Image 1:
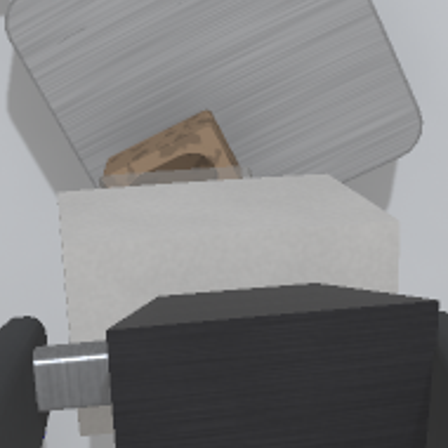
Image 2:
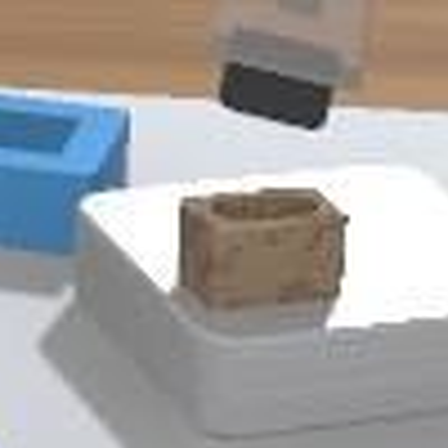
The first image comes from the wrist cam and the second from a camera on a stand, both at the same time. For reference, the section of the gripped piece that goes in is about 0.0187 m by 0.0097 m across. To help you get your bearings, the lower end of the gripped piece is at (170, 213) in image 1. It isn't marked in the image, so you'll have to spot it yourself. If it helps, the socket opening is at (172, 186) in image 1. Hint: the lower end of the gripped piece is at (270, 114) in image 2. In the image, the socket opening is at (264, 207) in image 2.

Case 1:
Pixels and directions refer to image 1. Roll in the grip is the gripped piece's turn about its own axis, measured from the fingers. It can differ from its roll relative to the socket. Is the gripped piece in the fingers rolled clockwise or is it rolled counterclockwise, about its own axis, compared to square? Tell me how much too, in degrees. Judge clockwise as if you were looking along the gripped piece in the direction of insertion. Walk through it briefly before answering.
Across its tip, its midline runs from (123, 217) to (216, 210)
Square in the fingers, that would run from (123, 217) to (216, 211)
So it's rolled about 1° counterclockwise
=> counterclockwise, 1°
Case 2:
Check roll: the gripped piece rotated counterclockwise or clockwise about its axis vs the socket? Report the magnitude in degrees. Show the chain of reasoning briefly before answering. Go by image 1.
Across its tip, its midline runs from (123, 217) to (216, 210)
Matched to the socket, that would run from (129, 236) to (211, 191)
So it's rolled about 26° clockwise
=> clockwise, 26°
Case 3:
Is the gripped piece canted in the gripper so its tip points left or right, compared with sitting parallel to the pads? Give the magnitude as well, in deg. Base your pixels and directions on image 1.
left, 11°
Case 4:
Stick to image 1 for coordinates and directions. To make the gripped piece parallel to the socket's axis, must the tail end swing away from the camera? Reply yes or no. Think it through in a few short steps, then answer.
Tip at (170, 213)
50 mm back along its center line: (219, 296)
If it were straight, that would be at (160, 339)
The difference has a component of 43.6 px towards the camera
At about 6.51 px/mm, that's 43.6 / 6.51 = 6.7 mm
Its tail end leans asin(6.7 / 50) = 8° that way, so its tip points away from the camera
=> yes
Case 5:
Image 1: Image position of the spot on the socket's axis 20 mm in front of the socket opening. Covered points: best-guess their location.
(169, 221)
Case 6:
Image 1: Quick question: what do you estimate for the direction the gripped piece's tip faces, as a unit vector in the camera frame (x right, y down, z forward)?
[-0.19, -0.37, 0.91]
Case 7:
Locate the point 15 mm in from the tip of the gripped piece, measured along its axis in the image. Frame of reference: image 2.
(291, 24)
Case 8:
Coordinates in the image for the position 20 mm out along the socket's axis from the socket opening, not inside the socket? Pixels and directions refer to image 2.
(272, 92)
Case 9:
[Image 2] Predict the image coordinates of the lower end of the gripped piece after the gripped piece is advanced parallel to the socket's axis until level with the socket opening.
(264, 207)
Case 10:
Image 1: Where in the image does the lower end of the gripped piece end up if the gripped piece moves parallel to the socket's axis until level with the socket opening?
(172, 186)
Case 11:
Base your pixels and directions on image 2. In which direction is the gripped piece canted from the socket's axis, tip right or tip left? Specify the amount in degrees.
left, 10°
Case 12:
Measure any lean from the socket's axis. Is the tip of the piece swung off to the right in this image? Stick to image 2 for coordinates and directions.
No.
